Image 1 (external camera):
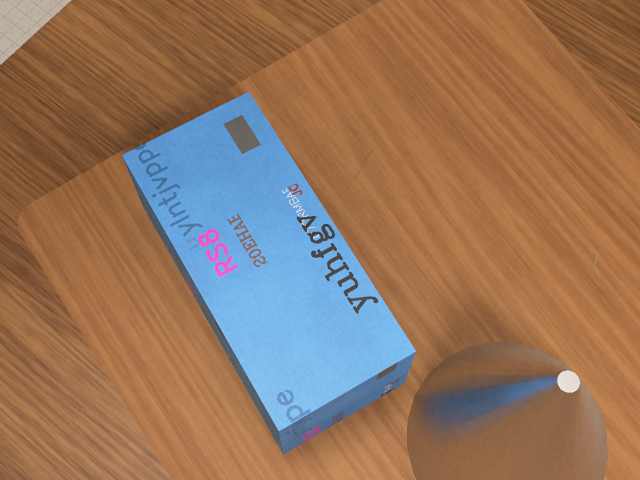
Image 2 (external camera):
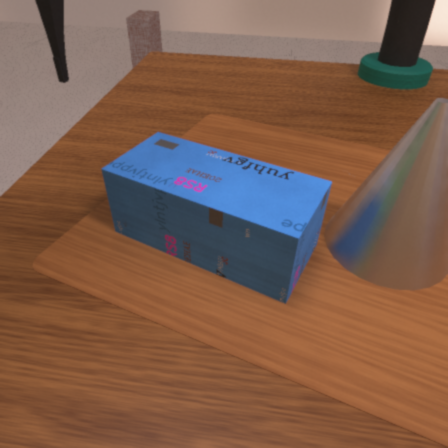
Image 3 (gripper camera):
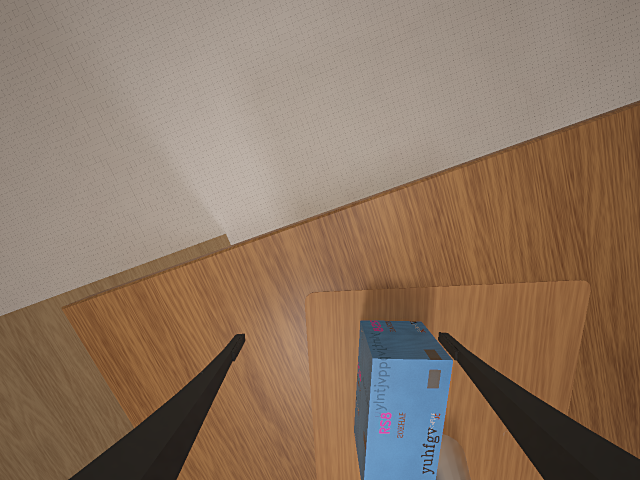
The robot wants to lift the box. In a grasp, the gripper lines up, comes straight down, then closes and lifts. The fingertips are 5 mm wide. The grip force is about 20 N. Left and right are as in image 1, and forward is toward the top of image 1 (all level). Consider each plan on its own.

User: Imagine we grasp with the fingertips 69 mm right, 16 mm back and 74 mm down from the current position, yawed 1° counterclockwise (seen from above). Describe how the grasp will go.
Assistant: It's held firmly, and lifts cleanly.

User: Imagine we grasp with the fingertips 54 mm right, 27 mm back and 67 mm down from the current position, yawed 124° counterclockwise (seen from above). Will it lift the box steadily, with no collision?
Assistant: No.

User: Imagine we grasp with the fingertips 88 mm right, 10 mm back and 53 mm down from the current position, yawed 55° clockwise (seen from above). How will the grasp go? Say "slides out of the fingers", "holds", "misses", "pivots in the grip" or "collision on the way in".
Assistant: slides out of the fingers

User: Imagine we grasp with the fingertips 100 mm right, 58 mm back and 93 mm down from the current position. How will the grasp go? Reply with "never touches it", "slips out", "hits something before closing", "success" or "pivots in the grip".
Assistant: hits something before closing

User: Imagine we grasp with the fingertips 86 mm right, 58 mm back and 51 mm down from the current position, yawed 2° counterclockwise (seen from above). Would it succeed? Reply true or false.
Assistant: true

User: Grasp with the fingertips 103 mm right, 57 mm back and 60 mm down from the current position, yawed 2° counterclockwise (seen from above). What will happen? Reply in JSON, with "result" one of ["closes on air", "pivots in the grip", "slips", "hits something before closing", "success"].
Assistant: {"result": "success"}
